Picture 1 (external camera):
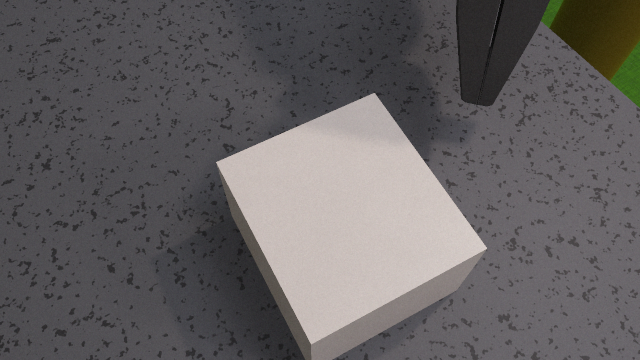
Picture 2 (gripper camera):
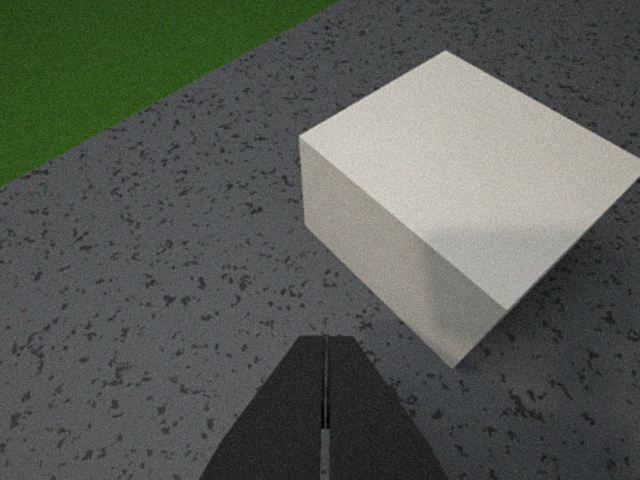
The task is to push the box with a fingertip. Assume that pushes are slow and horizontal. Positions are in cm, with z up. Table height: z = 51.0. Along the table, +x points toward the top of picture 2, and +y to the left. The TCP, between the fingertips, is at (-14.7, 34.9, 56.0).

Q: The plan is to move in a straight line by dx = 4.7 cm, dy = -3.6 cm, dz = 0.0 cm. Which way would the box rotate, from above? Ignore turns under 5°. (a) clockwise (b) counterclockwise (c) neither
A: c

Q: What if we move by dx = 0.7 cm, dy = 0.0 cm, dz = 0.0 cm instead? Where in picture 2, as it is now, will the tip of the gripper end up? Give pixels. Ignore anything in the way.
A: (326, 318)

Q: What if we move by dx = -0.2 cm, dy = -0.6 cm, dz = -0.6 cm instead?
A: (347, 357)

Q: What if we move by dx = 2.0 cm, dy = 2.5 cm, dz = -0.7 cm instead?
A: (244, 287)
